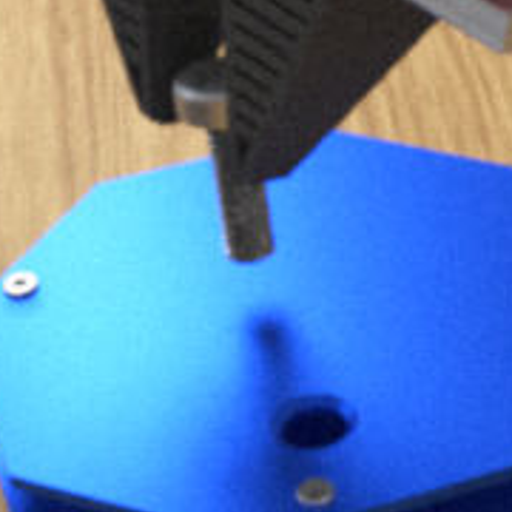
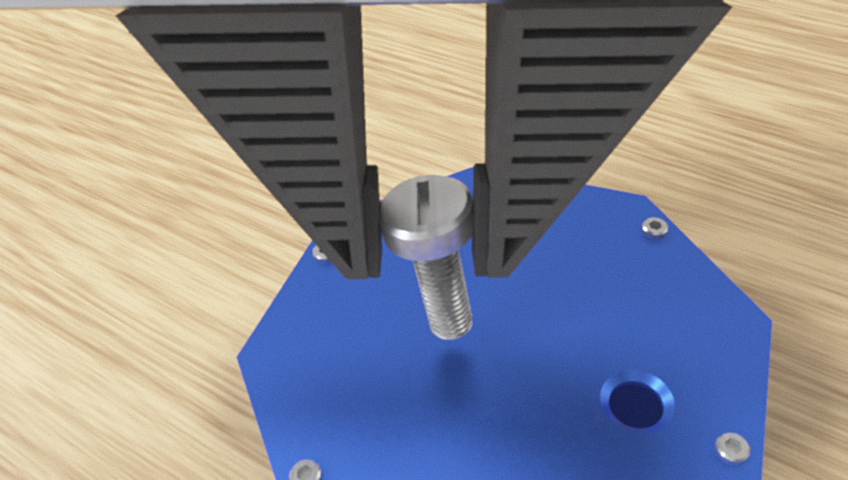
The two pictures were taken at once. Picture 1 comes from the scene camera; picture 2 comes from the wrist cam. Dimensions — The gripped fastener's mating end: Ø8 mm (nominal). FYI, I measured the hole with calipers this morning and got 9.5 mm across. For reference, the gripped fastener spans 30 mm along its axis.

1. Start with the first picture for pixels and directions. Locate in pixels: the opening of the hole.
(313, 421)
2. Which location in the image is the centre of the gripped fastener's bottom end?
(250, 252)
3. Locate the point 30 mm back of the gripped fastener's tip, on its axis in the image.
(224, 74)
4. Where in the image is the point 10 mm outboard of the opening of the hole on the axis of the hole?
(306, 365)
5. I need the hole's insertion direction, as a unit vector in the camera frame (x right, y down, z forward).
[0.02, 0.84, 0.55]
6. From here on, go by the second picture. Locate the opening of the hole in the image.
(637, 400)
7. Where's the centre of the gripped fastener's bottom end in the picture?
(451, 323)
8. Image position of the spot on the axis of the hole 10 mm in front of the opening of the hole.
(645, 369)
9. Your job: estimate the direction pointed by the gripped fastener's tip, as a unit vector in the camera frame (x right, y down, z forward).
[0.17, 0.71, 0.68]
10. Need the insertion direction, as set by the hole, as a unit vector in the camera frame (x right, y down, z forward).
[0.07, 0.69, 0.72]
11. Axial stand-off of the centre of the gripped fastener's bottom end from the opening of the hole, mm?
6.7 mm
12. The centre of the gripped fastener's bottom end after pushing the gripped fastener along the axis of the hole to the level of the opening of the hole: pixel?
(453, 344)
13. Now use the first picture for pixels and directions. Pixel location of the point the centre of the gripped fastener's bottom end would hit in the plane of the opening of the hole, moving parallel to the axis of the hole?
(255, 288)
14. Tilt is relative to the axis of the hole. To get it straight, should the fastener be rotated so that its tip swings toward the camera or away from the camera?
Away from the camera
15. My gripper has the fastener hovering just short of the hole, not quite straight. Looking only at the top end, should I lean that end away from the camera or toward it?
Toward the camera.
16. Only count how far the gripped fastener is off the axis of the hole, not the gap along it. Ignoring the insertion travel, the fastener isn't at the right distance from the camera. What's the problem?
It's too far from the camera.
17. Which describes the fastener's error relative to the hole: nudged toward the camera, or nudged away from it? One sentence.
It's nudged away from the camera.
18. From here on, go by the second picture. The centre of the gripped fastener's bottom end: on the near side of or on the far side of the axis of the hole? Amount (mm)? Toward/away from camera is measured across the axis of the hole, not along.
far side, 7.7 mm
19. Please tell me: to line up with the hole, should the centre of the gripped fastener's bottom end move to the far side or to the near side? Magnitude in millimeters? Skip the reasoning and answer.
near side, 7.7 mm
